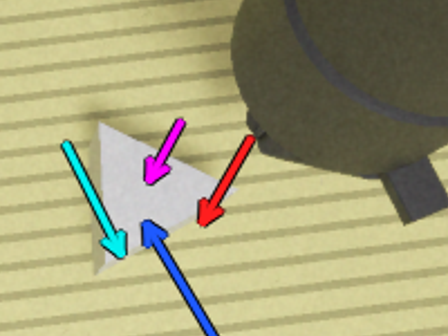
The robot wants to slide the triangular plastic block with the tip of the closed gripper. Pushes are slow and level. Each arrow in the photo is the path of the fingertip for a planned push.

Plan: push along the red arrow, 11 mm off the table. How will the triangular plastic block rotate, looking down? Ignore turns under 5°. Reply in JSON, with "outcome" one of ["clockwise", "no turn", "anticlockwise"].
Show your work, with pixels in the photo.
The push goes from [250, 138] to [203, 221].
In the photo, it goes mostly down.
The center of mass is at [139, 201]. Projected to the push's height, it's at [135, 205].
The push's line passes right of the center of mass.
Pushing down, right of the center of mass, turns it clockwise.
Answer: {"outcome": "clockwise"}
